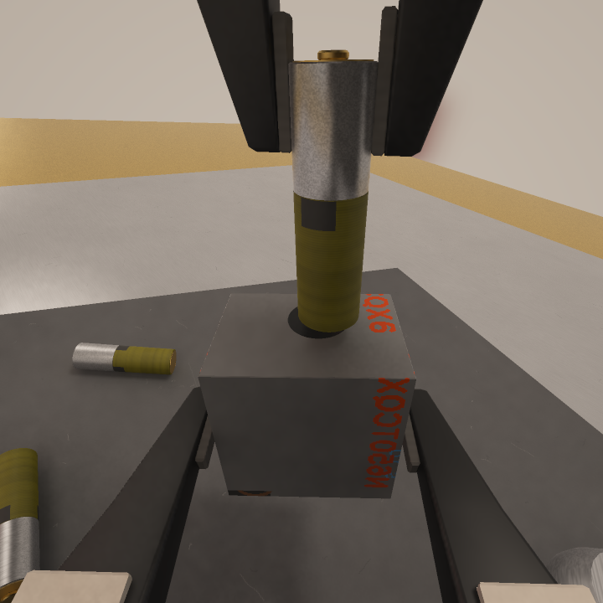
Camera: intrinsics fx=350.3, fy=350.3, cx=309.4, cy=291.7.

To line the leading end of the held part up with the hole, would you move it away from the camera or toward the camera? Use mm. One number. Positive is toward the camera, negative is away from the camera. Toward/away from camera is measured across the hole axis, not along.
-4.5
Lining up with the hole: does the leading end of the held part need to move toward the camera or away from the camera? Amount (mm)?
Away, 4.5 mm
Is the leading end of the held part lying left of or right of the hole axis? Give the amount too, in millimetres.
Right, 2.5 mm
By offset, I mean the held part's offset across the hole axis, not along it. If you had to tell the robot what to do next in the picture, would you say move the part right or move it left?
I'd say move it left.
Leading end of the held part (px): [328, 314]
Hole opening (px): [318, 318]
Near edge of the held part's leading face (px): [328, 333]
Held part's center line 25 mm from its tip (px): [330, 212]
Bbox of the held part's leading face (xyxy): [298, 297, 358, 333]
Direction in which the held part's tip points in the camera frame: [0.01, 0.84, 0.54]
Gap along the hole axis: 4.8 mm
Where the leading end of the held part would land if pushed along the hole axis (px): [328, 330]
